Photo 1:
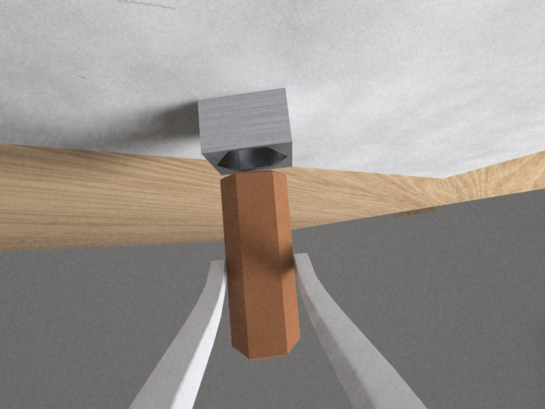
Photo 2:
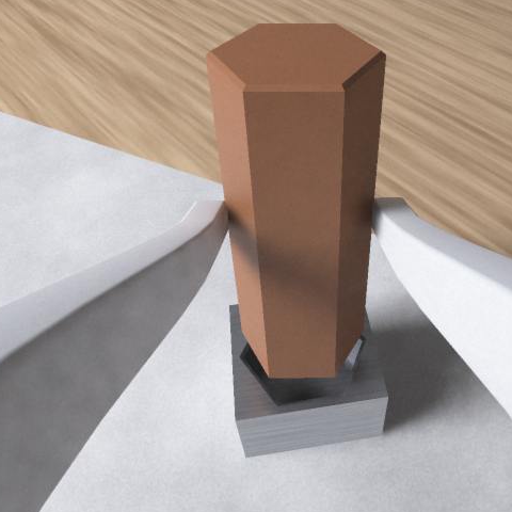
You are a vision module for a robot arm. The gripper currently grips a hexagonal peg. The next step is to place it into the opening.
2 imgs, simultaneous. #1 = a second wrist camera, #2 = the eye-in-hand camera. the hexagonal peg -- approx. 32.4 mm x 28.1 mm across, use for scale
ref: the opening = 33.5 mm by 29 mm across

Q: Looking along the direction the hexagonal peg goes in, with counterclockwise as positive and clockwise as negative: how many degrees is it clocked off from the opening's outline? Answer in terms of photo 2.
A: -8°
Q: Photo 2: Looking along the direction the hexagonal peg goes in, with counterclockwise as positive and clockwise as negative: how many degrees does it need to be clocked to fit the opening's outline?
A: 8°
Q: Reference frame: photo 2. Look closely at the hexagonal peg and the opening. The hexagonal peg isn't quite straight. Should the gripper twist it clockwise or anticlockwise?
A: anticlockwise
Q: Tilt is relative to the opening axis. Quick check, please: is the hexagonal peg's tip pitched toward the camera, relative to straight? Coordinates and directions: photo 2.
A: Yes
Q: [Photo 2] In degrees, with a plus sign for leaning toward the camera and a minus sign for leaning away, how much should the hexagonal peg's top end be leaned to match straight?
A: +7°
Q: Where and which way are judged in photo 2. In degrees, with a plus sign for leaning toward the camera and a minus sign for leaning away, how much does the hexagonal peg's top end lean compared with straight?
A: -7°
